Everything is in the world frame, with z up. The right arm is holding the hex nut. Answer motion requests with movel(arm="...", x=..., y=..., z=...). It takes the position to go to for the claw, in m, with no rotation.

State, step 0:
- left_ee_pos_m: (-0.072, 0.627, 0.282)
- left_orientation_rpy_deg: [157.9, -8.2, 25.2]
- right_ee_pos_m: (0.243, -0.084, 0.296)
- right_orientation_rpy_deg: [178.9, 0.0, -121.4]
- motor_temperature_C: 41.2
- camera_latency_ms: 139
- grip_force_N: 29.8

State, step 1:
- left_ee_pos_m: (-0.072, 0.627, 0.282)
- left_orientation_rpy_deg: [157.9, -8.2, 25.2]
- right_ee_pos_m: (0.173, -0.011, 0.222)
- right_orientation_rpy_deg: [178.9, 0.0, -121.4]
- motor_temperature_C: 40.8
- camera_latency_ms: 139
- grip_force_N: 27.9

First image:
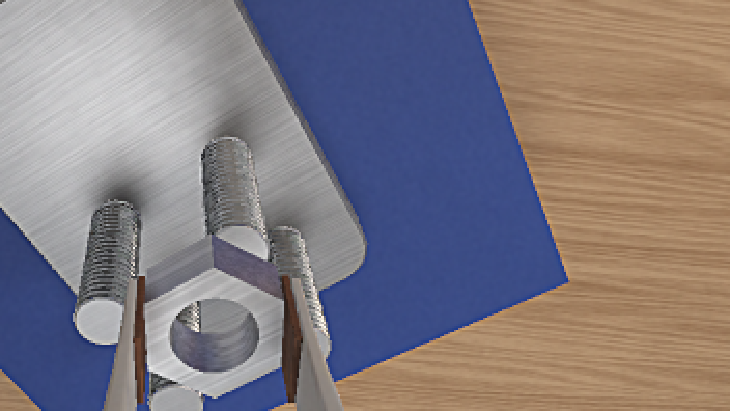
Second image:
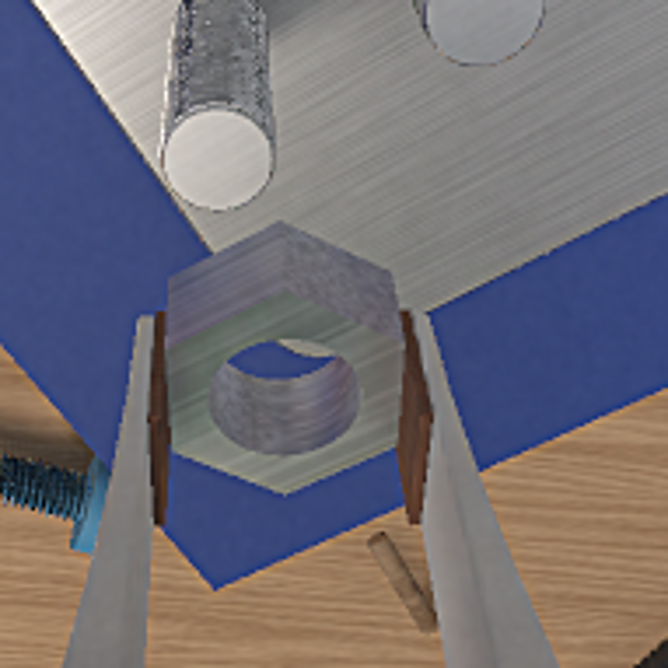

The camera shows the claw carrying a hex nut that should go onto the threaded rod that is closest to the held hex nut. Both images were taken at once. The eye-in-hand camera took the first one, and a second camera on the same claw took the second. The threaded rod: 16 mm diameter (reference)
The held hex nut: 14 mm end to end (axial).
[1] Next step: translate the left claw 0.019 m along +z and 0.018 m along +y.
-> movel(arm="left", x=-0.072, y=0.645, z=0.301)

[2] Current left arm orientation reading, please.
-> [157.9, -8.2, 25.2]
